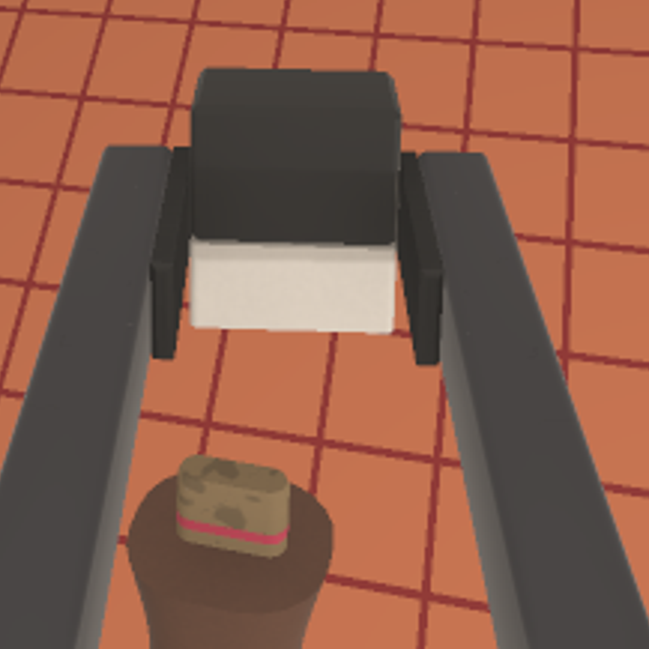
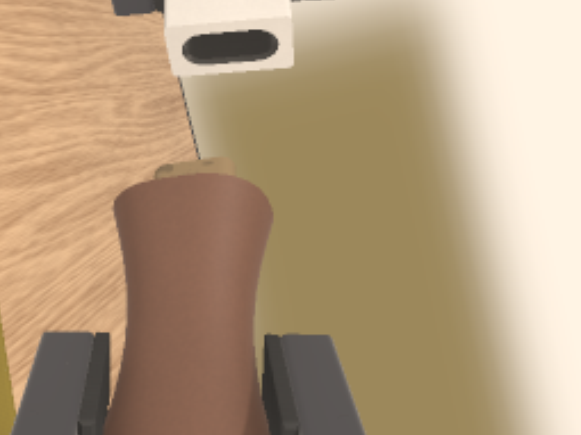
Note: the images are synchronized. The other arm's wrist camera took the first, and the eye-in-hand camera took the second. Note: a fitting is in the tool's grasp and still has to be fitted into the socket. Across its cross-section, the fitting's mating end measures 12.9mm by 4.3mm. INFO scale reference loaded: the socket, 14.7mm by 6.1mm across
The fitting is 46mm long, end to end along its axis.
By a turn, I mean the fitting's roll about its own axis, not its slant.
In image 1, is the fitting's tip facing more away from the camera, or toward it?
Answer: toward
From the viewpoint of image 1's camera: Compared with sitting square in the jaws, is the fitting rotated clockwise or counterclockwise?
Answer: clockwise
